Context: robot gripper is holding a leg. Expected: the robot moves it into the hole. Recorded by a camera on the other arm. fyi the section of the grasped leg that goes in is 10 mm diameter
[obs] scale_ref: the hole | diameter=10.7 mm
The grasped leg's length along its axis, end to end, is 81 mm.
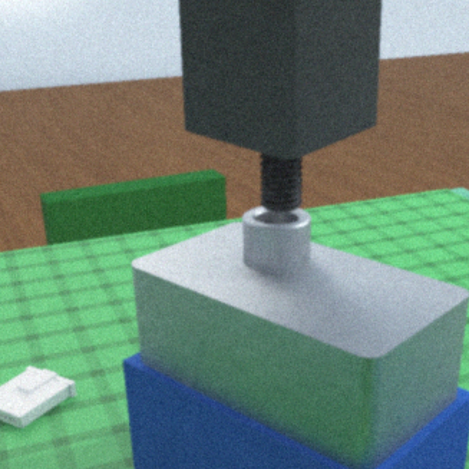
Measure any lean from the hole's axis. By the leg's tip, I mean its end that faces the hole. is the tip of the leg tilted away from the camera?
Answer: yes
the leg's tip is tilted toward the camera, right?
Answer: no
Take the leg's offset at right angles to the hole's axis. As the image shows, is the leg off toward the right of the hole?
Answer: Yes
